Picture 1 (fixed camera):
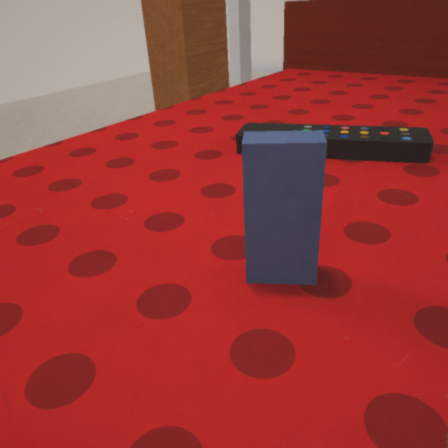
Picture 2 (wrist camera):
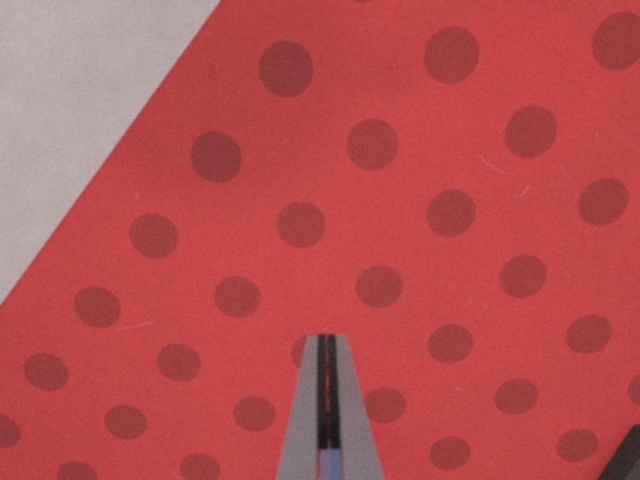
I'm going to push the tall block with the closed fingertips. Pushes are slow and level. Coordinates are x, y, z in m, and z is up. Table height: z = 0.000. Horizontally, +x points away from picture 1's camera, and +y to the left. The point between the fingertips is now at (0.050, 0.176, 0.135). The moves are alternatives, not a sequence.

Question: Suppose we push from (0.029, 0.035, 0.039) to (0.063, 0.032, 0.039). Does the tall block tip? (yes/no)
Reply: yes

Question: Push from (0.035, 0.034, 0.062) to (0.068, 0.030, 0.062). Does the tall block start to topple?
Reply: Yes
